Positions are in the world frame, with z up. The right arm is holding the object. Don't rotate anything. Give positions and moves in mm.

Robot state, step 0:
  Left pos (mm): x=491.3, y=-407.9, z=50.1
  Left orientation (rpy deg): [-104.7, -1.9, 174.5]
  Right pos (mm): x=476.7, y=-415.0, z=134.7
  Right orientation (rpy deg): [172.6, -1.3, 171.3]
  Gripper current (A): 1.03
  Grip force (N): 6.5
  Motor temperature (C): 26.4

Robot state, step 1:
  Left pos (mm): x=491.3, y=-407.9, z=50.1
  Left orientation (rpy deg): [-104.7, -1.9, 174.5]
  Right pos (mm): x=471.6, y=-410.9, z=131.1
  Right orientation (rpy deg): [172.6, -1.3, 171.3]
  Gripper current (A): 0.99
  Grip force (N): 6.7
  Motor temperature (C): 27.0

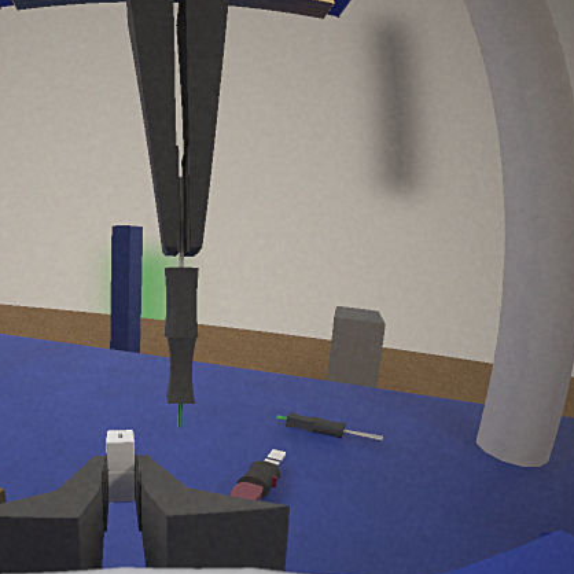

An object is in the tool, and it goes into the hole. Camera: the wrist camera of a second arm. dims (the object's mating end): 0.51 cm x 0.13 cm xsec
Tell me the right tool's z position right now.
131.1

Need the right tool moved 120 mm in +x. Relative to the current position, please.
x=120.0, y=0.0, z=0.0

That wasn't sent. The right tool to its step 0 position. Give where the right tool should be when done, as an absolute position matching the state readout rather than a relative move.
x=476.7, y=-415.0, z=134.7
